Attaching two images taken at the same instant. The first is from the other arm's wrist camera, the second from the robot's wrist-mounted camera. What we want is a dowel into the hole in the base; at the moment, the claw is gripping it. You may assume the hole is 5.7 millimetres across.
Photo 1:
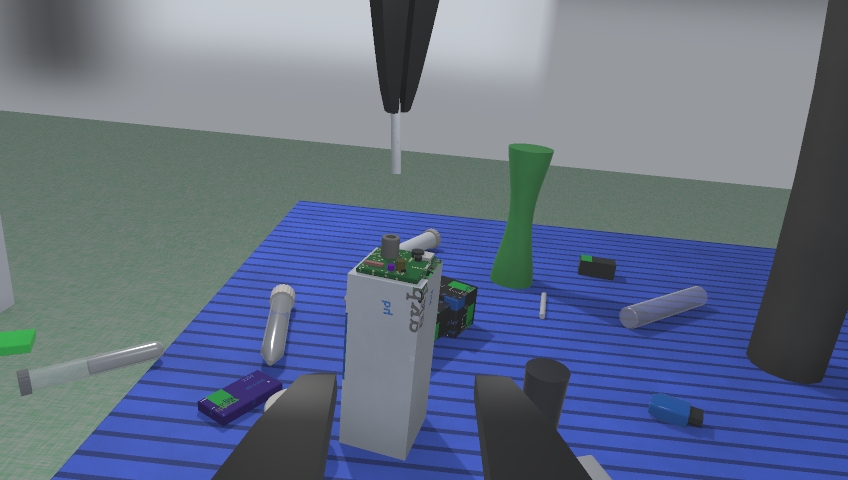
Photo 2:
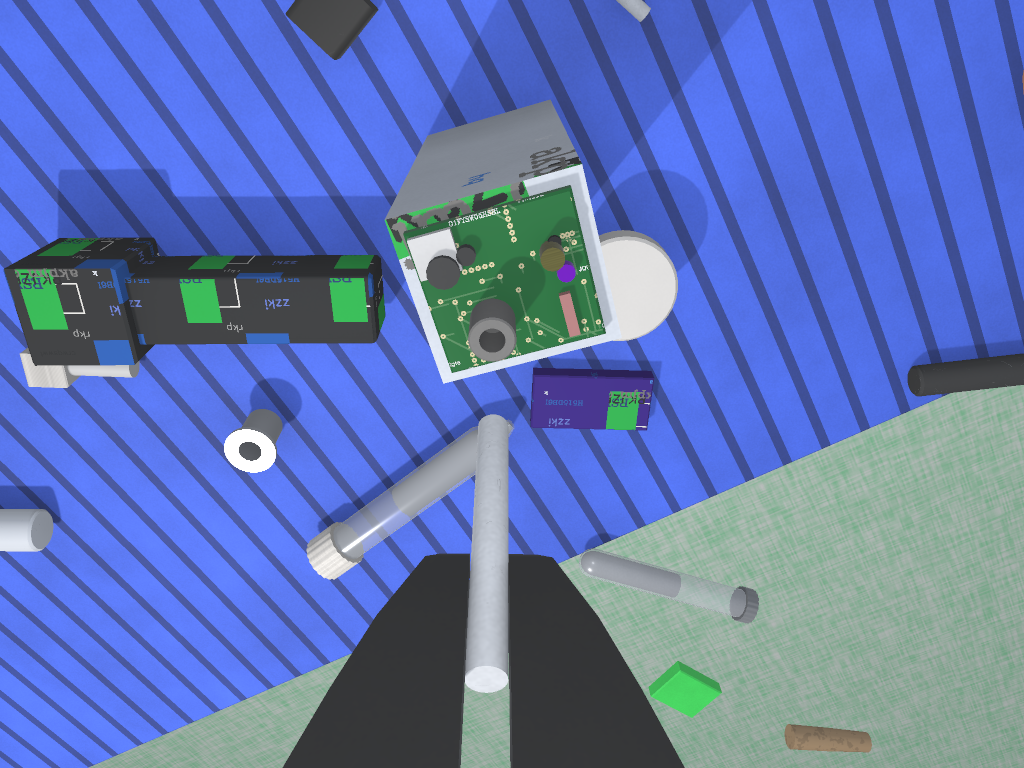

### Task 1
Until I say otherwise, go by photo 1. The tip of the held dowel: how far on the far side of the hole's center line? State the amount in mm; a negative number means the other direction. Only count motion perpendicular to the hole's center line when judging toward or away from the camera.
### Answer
-0.7
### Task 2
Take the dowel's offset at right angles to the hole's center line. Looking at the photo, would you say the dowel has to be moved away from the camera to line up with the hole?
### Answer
Yes
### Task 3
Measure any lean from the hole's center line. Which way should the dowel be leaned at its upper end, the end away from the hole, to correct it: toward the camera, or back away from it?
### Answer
Toward the camera
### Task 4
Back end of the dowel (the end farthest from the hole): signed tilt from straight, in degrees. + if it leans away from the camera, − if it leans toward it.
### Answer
4.1°
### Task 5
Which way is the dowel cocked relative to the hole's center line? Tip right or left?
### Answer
right
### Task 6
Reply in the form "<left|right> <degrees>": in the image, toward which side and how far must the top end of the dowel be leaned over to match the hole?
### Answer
right 5.1
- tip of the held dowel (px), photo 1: (396, 173)
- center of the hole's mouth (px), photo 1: (391, 236)
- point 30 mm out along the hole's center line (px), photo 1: (395, 186)
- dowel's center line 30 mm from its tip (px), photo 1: (395, 117)
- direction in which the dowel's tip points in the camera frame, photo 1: [0.00, 0.96, 0.28]
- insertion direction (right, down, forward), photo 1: [-0.09, 0.94, 0.34]
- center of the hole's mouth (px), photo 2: (492, 340)
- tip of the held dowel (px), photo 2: (493, 426)
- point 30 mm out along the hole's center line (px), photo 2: (491, 407)
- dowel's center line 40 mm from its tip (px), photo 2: (488, 614)
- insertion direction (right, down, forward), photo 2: [-0.02, -0.46, 0.89]
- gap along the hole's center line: 37.6 mm
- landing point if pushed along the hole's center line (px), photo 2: (494, 338)
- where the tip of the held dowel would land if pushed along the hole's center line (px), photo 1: (391, 237)
